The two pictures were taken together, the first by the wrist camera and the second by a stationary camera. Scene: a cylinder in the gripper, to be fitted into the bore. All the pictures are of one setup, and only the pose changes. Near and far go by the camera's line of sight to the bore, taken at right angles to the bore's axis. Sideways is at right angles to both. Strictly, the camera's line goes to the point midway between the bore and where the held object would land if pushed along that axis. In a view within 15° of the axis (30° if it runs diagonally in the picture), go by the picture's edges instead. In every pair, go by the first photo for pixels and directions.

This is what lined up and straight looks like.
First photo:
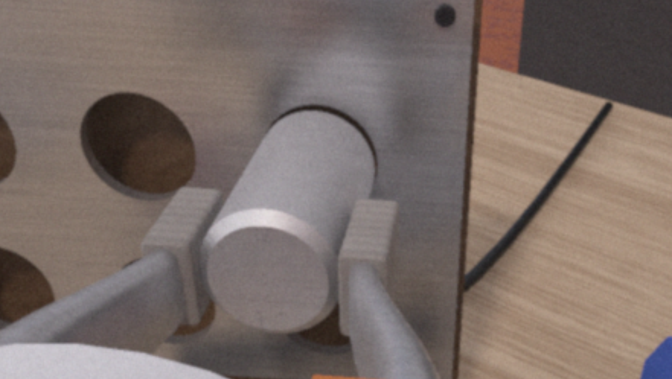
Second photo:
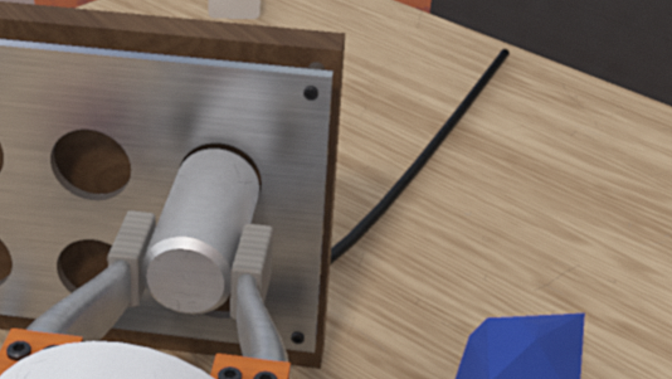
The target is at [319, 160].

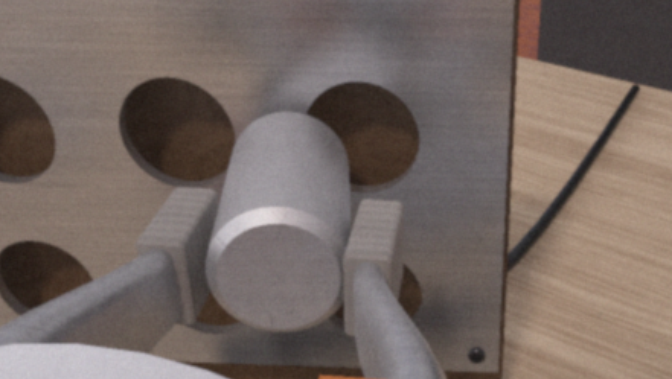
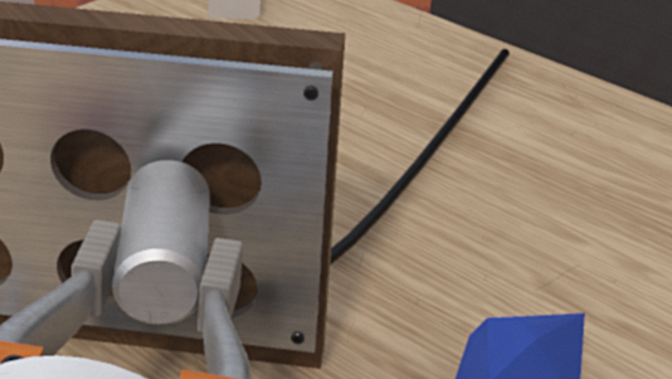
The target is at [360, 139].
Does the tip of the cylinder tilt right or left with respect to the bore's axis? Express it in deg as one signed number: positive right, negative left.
-8
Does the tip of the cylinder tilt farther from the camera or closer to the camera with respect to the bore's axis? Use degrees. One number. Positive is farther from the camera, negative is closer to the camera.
5
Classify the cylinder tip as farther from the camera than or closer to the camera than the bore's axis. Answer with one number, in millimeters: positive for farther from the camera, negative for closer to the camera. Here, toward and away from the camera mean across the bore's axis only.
11.4
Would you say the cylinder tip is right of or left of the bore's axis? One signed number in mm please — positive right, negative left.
-11.5
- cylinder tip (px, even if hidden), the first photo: [291, 164]
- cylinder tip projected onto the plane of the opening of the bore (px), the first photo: [292, 160]
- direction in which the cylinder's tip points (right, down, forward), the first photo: [-0.11, -0.56, 0.82]

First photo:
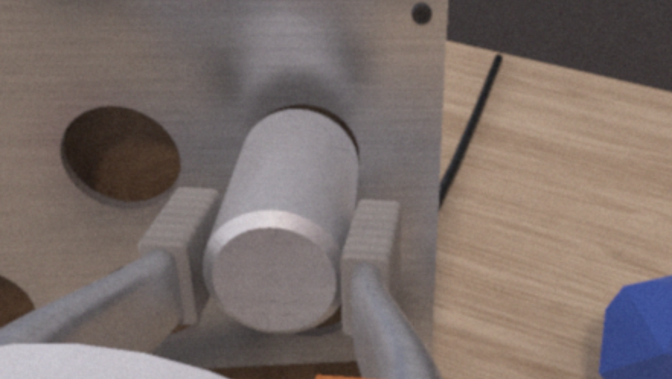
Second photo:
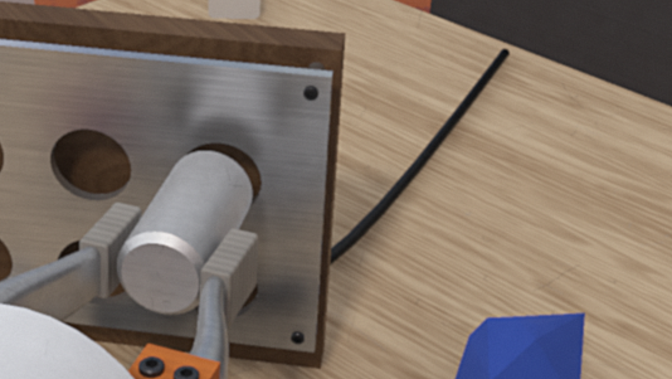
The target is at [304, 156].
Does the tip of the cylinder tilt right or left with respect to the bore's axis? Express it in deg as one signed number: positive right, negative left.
5
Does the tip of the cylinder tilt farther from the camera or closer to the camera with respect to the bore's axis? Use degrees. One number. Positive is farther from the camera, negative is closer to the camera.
3
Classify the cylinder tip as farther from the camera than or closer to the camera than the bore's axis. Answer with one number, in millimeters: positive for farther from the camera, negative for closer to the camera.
-3.7
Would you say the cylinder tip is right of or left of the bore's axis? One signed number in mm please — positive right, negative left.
-0.6
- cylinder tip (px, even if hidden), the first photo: [301, 161]
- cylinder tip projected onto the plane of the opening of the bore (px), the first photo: [301, 141]
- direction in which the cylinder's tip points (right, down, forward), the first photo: [-0.05, -0.58, 0.81]
